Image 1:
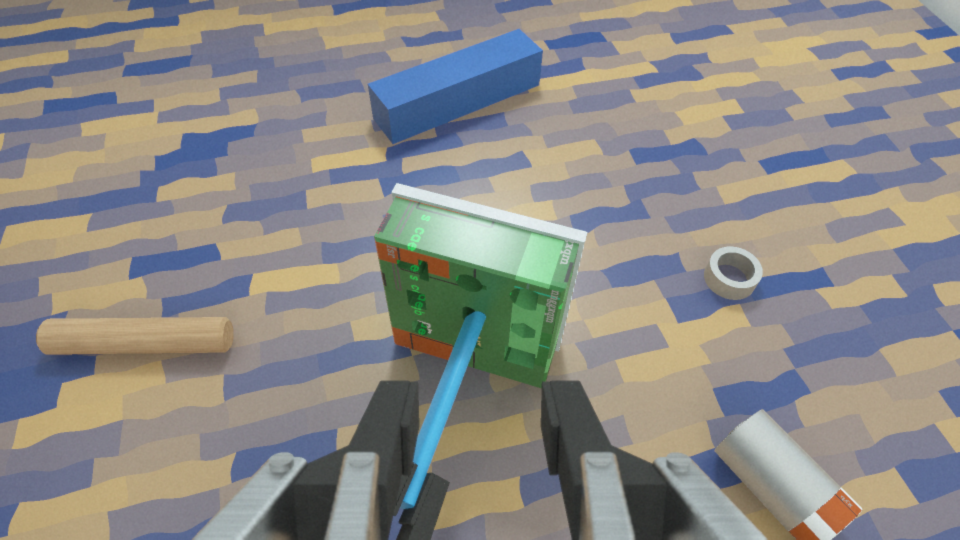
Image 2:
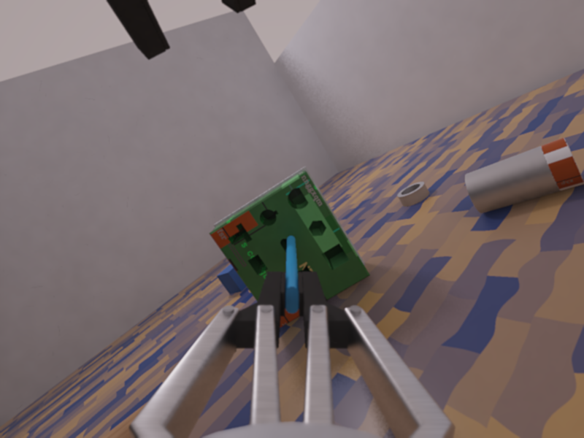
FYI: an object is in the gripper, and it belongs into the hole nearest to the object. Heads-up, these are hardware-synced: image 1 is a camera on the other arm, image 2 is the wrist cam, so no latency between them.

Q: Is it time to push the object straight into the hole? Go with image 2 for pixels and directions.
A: No. Turn the object 32° anticlockwise, as seen from its tail end. Move the object 3.0 mm to the left and 2.0 mm away from the viewer. Then push it straight in.

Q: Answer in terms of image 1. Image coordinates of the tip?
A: [475, 317]

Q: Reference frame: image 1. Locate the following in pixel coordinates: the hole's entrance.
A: [468, 315]

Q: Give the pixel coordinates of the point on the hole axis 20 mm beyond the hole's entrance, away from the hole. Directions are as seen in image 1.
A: [455, 348]

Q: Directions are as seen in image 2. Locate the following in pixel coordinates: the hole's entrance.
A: [287, 246]

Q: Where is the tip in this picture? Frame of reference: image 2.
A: [291, 244]

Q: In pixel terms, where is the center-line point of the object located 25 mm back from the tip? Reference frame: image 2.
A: [291, 254]

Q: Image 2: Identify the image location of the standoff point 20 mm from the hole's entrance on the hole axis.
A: [287, 254]

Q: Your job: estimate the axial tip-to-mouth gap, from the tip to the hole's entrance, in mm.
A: 0.2

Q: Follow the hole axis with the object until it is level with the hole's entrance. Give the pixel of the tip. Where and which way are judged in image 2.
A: [291, 244]

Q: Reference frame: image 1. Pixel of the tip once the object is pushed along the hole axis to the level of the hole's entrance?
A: [475, 316]

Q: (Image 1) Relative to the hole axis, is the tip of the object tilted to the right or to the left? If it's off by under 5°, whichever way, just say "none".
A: none
